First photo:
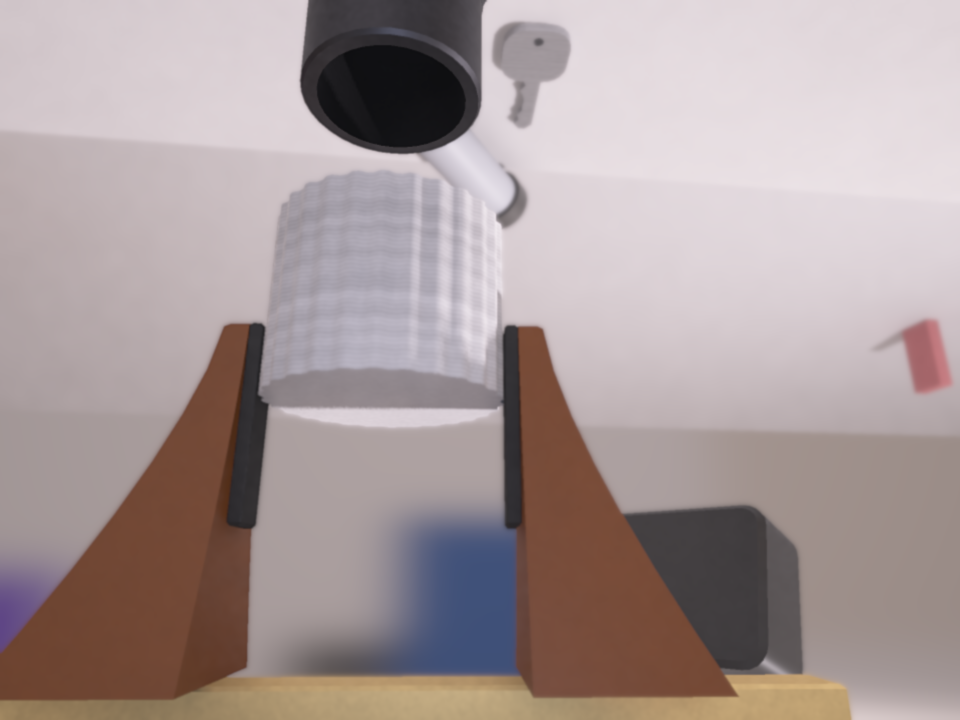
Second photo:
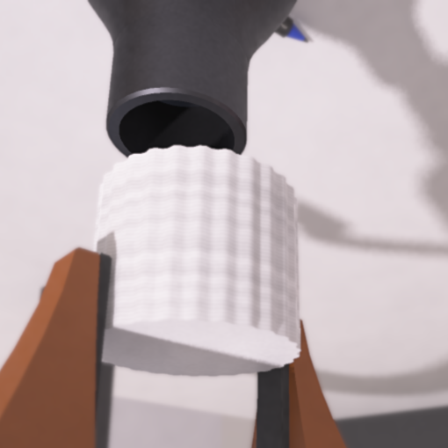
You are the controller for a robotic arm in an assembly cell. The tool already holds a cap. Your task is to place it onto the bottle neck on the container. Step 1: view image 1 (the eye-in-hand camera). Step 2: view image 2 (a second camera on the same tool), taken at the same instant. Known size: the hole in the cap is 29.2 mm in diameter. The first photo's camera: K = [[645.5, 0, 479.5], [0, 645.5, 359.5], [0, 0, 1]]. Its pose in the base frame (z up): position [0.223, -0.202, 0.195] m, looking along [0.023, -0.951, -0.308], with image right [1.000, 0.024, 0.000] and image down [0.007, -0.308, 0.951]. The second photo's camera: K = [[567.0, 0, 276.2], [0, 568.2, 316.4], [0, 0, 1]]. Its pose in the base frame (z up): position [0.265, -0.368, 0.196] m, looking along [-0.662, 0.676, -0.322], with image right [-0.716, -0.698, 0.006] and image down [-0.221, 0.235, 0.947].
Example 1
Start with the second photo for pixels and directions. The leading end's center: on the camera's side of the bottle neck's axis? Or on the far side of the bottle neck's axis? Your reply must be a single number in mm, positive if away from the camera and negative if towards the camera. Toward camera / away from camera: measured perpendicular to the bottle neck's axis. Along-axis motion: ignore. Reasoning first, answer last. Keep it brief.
The second photo: leading end at (200, 204), bottle neck at (177, 138)
The first photo: leading end at (392, 234), bottle neck at (392, 101)
Let g be the gap along the axis, d the offset away from the second photo's camera, and s the offset to the right in the second photo
s ≈ 4.9 mm
In the second photo it looks 10.8 mm out along the axis: 0.81 g + 0.58 d - 0.01 s = 10.8
In the first photo it looks 19.6 mm out along the axis: 0.77 g - 0.47 d + 0.43 s = 19.6
Solving: g = 18.4 mm, d = -7.0 mm
Answer: -7.0
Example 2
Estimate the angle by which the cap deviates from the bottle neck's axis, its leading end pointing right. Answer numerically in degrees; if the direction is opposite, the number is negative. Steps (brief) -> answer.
Leading end at (200, 204)
20 mm back along its center line: (196, 308)
If it were straight, that would be at (196, 308)
The difference has a component of 0.0 px left
At about 5.96 px/mm, that's 0.0 / 5.96 = 0.0 mm
Its back end leans asin(0.0 / 20) = 0° that way
Answer: 0
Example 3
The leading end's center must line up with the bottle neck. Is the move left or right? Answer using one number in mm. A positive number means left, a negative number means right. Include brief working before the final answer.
Leading end at (200, 204), bottle neck at (177, 138)
Gap along the axis ≈ 18.4 mm
Pushed straight on, it lands at (204, 119)
Its miss has a component of 25.5 px right
Scale that way ≈ 5.18 px/mm
Offset = 25.5 / 5.18 = 4.9 mm
Answer: +4.9
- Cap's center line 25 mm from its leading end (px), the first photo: (385, 384)
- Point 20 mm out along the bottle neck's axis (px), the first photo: (386, 214)
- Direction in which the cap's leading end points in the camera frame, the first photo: [0.00, -0.95, 0.31]
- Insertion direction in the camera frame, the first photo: [0.00, -0.95, 0.31]
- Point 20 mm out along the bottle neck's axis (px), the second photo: (172, 228)
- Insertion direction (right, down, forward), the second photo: [-0.01, -0.95, 0.32]
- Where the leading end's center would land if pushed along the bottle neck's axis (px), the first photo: (396, 136)
